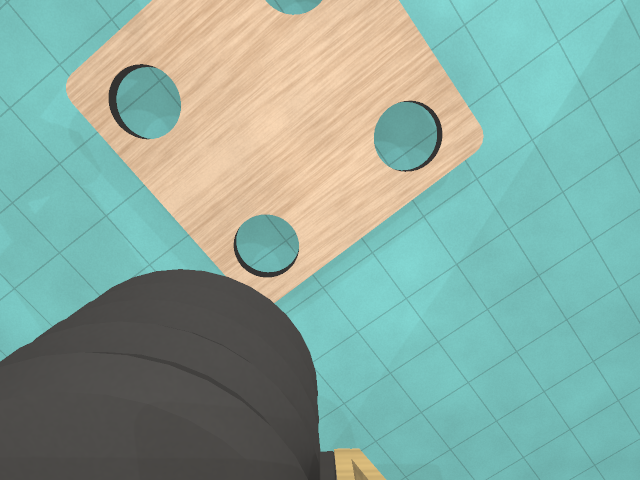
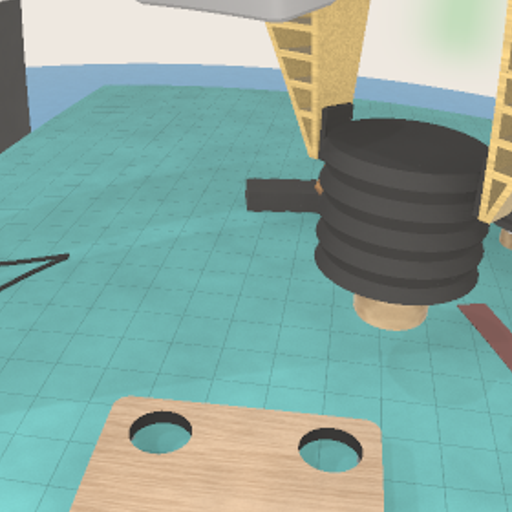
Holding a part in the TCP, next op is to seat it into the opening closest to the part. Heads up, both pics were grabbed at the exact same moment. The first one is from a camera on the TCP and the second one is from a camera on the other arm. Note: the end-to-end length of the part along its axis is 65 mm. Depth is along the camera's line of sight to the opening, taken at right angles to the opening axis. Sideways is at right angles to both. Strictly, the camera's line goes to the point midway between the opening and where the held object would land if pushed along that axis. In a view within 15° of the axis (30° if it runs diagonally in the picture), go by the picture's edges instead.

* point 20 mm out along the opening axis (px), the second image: [336, 413]
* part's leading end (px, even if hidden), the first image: [209, 352]
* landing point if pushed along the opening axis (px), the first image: [245, 271]
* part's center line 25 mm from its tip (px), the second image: [398, 250]
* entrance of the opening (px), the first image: [266, 246]
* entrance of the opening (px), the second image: [330, 449]
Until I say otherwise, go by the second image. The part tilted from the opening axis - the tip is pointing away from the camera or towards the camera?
away
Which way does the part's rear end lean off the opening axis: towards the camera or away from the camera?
towards
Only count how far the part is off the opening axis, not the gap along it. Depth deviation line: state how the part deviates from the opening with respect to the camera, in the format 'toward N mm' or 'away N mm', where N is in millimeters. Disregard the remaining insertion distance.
away 4.7 mm
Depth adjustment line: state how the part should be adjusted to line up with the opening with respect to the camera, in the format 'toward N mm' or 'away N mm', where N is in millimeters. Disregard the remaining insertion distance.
toward 4.7 mm
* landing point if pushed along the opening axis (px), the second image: [363, 447]
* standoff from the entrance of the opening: 69.2 mm
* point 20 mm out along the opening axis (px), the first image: [261, 260]
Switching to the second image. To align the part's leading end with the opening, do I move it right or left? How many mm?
13.7 mm left
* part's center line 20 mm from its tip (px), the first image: [189, 392]
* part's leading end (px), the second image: [390, 310]
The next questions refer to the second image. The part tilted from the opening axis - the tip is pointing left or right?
right
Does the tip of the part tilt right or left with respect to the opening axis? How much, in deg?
2° right
